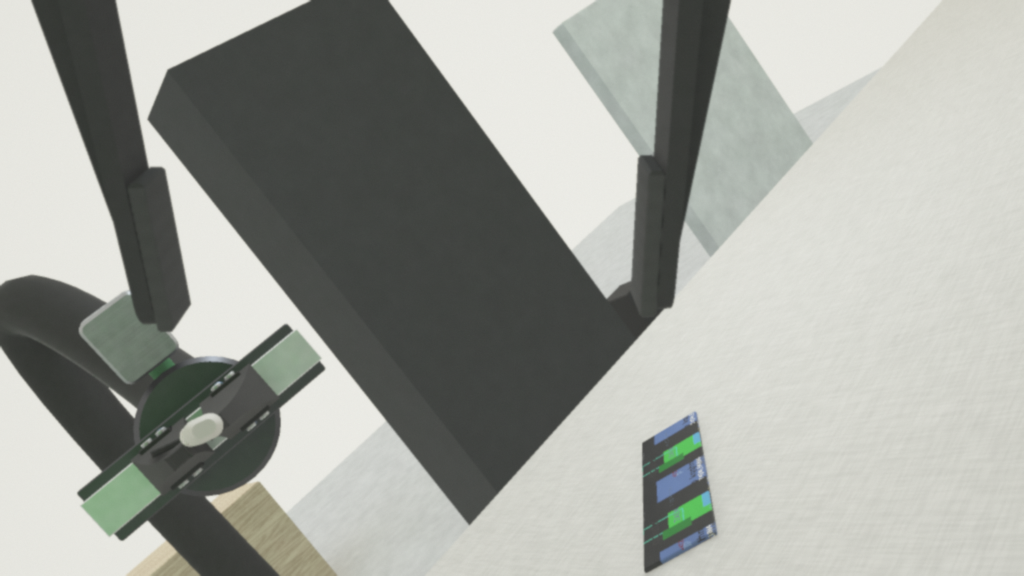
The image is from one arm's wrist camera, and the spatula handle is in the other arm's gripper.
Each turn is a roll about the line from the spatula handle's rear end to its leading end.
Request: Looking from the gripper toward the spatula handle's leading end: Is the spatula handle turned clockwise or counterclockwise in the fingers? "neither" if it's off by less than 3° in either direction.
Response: Counterclockwise
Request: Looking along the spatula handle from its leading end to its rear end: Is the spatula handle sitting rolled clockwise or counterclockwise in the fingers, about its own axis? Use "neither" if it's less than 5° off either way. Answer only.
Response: Clockwise
